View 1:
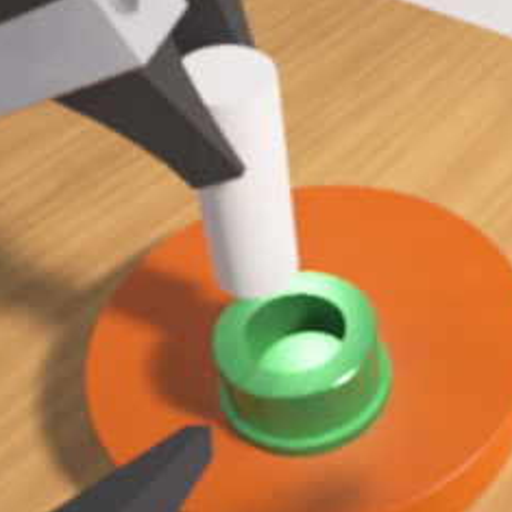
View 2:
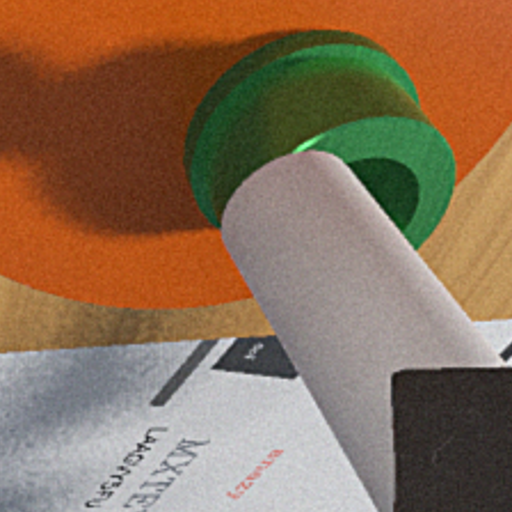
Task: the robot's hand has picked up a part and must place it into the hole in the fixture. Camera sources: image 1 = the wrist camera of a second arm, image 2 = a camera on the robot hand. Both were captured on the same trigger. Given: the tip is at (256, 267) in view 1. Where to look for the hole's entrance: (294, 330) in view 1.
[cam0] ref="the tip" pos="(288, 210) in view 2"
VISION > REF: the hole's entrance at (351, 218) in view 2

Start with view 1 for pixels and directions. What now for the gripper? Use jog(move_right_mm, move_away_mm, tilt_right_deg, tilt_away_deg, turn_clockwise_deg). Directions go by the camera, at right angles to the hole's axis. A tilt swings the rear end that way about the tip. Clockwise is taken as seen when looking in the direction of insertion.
jog(4.8, -16.3, -4, 2, 0)
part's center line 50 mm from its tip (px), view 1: (225, 81)
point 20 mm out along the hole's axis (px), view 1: (279, 267)
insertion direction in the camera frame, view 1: [0.02, 0.67, 0.74]
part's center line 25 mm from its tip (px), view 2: (389, 356)
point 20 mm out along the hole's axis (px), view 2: (413, 318)
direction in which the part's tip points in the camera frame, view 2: [-0.48, -0.65, 0.60]
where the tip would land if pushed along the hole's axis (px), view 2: (273, 181)
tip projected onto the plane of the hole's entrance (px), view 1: (261, 285)

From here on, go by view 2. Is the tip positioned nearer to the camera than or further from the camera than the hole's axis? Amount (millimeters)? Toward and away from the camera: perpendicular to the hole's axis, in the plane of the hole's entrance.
nearer, 15.5 mm

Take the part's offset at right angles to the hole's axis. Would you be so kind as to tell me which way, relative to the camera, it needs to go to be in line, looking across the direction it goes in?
Away from the camera
